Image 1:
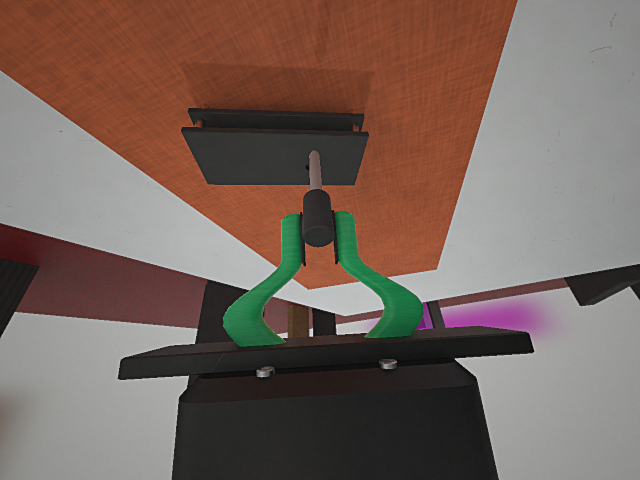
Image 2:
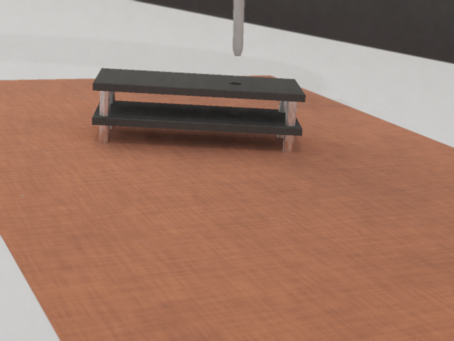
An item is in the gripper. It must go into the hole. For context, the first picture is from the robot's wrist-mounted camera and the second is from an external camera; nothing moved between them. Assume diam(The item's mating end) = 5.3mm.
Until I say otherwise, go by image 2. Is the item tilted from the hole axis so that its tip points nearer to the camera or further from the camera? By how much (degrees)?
nearer, 13 degrees

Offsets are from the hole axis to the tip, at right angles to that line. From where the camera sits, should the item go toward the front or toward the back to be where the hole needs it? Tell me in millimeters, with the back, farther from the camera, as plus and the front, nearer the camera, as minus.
-19.8 mm

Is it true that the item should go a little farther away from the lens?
No

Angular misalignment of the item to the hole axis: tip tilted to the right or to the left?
right

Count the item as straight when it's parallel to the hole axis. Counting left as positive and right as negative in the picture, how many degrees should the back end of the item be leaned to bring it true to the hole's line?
-2°

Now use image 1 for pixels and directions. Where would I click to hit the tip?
(314, 153)

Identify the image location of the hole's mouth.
(309, 166)

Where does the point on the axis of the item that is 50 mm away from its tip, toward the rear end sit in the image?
(317, 217)

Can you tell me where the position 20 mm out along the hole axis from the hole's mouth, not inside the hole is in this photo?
(310, 191)

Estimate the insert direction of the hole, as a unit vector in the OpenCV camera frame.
[-0.06, -0.88, 0.48]

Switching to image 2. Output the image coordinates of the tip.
(237, 55)

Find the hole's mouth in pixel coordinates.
(235, 83)

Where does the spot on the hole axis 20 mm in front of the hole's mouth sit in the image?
(238, 42)

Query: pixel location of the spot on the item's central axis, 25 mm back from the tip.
(238, 5)

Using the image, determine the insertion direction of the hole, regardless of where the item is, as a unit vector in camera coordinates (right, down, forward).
[-0.07, 0.96, 0.28]

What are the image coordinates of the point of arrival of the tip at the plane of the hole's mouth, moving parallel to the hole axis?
(236, 76)

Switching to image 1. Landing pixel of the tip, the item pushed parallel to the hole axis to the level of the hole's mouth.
(313, 139)
